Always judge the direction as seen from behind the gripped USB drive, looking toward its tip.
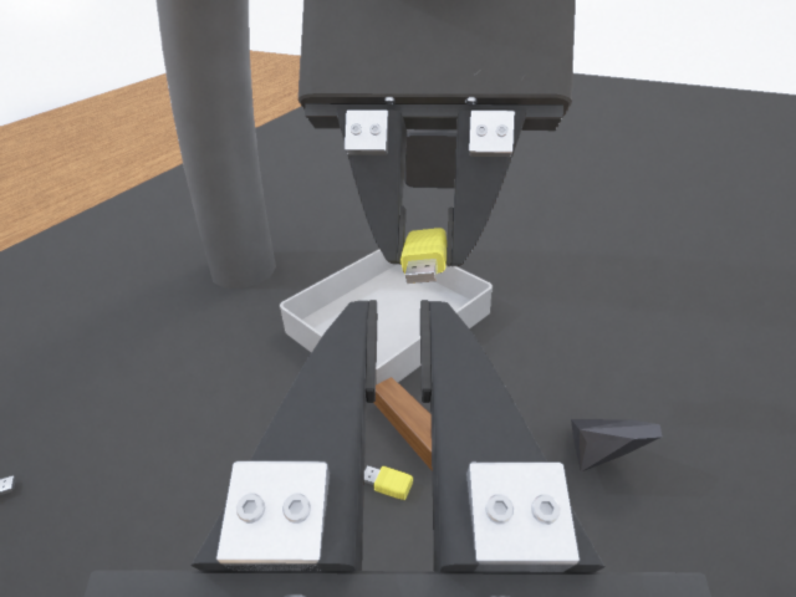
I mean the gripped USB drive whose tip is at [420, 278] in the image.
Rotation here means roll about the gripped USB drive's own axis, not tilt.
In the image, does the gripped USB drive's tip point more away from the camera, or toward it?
toward

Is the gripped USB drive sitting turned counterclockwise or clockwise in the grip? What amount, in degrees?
clockwise, 9°
